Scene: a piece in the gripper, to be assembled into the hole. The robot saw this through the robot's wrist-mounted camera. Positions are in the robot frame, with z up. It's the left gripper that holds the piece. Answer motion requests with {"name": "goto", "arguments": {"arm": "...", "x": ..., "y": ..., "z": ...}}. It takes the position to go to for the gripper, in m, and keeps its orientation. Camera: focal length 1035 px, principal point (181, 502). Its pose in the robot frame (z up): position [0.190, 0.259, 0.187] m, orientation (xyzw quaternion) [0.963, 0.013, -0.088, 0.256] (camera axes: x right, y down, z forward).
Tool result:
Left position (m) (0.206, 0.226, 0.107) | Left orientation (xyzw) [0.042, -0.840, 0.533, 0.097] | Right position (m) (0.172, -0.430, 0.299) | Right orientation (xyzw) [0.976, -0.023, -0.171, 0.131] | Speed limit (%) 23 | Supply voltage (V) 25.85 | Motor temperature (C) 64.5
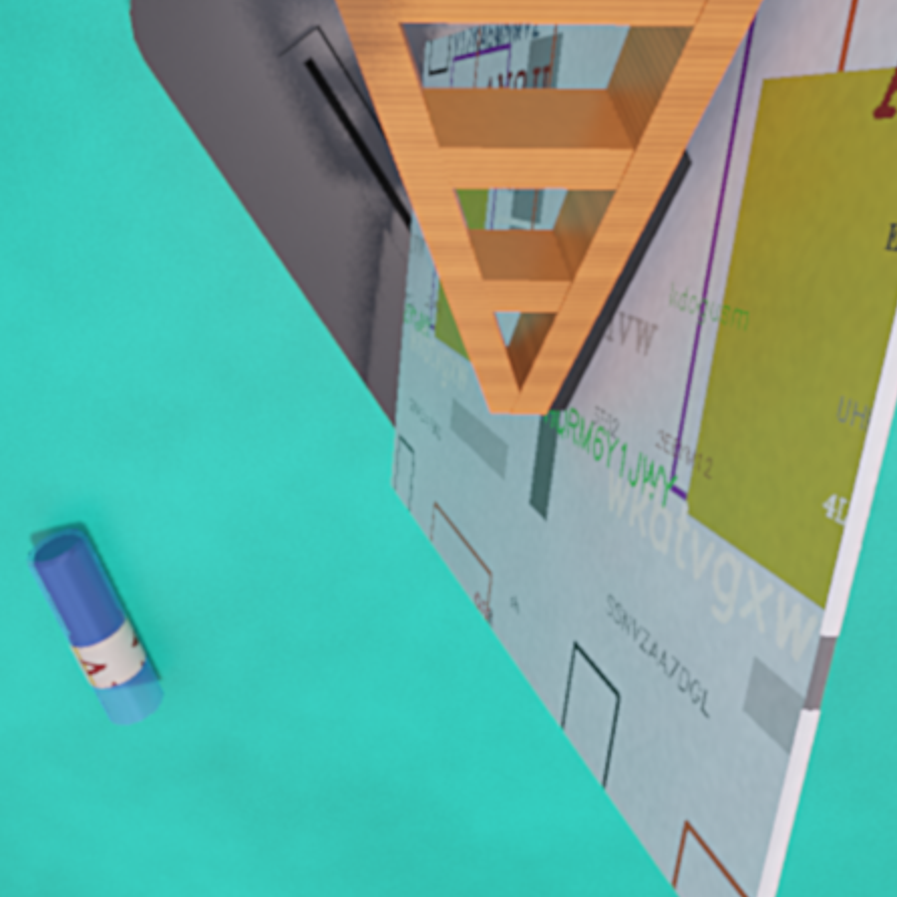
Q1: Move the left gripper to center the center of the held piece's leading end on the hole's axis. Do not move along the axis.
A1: {"name": "goto", "arguments": {"arm": "left", "x": 0.207, "y": 0.228, "z": 0.107}}

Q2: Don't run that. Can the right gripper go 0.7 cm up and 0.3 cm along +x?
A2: {"name": "goto", "arguments": {"arm": "right", "x": 0.175, "y": -0.430, "z": 0.306}}

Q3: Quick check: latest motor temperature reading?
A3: 64.5 C
